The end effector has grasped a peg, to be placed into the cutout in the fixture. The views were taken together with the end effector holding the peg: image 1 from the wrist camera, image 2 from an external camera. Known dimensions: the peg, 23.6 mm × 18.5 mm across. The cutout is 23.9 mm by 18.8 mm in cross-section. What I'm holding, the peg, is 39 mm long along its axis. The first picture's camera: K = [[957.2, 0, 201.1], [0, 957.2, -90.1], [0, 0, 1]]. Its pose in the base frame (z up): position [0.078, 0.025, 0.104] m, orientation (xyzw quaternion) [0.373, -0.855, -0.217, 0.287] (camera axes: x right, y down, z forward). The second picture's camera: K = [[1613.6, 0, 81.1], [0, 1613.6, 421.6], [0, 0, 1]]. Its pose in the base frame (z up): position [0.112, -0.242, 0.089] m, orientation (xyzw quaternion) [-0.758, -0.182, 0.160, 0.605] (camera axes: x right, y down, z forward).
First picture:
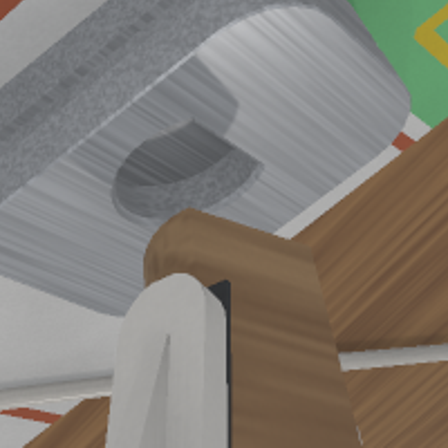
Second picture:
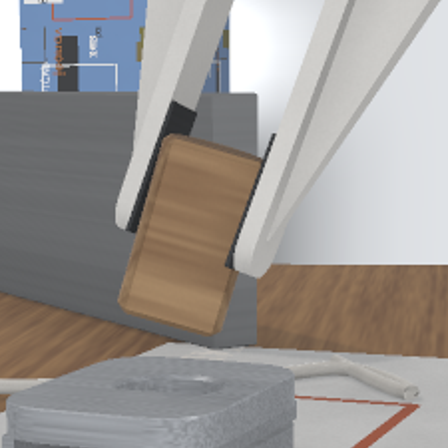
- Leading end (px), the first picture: (226, 252)
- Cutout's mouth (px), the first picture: (192, 172)
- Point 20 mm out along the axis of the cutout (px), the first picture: (239, 288)
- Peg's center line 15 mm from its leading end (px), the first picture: (240, 345)
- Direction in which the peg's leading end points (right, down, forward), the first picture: [-0.10, -0.47, 0.88]
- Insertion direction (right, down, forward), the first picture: [-0.33, -0.59, 0.74]
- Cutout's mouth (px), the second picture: (169, 385)
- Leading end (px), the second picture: (168, 320)
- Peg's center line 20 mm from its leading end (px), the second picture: (193, 232)
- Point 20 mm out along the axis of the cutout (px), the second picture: (168, 295)
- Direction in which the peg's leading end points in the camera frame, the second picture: [-0.26, 0.93, 0.27]
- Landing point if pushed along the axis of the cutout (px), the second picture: (168, 385)
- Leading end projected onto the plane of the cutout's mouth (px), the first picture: (193, 172)
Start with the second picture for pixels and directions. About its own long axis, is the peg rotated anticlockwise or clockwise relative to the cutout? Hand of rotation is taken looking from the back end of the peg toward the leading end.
Anticlockwise
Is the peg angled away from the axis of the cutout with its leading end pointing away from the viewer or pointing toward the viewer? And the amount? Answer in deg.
3° away
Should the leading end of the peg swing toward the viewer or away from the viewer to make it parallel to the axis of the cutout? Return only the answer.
Toward
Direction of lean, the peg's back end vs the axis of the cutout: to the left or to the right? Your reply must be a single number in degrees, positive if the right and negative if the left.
17
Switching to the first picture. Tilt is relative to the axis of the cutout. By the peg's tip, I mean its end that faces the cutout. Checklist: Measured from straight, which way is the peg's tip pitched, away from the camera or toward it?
The tip is pitched 13° away from the camera.
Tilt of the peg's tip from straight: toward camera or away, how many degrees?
Away, 13°
